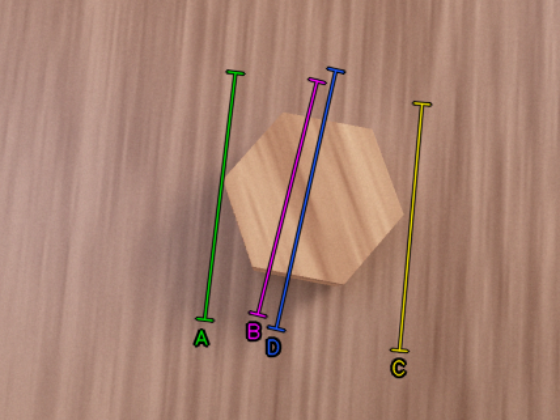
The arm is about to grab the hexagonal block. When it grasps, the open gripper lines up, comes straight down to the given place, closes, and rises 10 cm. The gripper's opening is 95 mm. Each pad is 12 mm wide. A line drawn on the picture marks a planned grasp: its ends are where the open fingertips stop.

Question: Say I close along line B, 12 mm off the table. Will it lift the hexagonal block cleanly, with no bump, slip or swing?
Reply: Yes.
